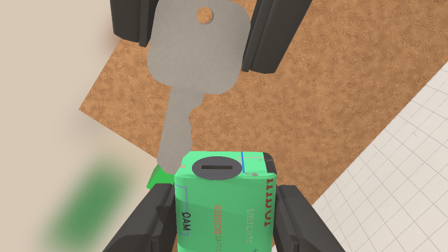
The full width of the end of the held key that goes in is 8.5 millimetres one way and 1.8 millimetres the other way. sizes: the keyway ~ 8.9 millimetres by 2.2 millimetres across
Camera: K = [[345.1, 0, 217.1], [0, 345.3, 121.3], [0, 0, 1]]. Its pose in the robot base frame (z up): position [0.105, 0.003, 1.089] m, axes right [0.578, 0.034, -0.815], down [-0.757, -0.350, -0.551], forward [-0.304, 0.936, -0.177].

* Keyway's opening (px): (217, 167)
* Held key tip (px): (170, 172)
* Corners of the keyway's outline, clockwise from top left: (201, 165), (232, 165), (232, 169), (201, 169)
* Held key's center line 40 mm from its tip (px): (202, 23)
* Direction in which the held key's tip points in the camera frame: [-0.23, 0.92, 0.31]
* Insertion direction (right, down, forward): [0.00, 0.94, 0.35]
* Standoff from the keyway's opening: 1.1 mm
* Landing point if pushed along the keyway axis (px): (170, 176)
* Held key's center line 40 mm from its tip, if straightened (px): (162, 19)
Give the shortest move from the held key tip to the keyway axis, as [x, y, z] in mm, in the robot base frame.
[7.2, 5.4, -10.2]
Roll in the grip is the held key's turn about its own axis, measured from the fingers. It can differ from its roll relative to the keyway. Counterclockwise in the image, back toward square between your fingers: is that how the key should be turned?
No
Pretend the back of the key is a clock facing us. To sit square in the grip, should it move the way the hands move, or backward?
It should move the way the hands move, 8°.
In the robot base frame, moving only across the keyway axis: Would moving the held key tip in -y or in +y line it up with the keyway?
+y
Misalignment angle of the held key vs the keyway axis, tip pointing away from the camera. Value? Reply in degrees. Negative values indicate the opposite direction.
-1
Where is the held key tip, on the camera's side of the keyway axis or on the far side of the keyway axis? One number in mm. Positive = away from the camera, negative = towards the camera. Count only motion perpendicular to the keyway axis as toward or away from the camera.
-4.0
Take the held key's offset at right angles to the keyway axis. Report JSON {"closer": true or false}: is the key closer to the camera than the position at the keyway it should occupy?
{"closer": true}
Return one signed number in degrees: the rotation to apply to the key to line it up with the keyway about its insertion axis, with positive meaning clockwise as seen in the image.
8
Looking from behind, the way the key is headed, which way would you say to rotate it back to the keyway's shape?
Clockwise.
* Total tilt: 14 degrees
